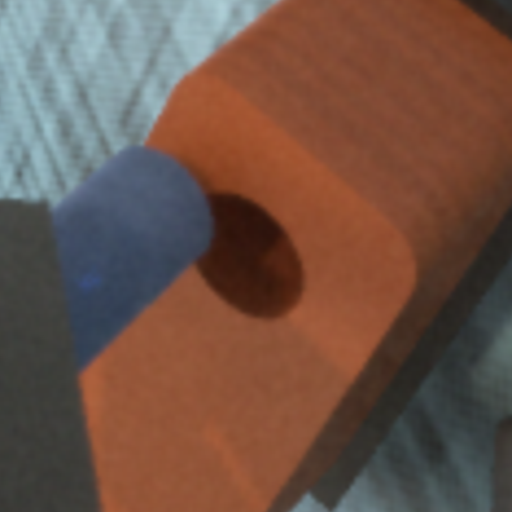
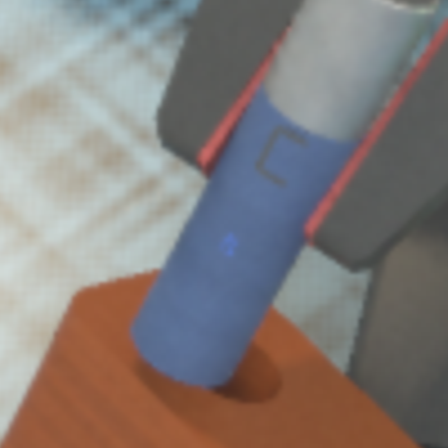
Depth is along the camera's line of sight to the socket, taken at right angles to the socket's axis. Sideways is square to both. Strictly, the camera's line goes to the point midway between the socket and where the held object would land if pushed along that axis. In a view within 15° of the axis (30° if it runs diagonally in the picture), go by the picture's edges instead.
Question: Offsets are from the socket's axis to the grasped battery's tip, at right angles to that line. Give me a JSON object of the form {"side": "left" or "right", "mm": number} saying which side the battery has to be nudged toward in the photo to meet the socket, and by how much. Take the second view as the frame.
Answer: {"side": "right", "mm": 4.4}
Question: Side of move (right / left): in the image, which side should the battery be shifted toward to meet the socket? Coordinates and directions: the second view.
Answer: Right
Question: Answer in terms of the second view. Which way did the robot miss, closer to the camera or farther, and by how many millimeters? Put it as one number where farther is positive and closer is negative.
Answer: -6.1 mm
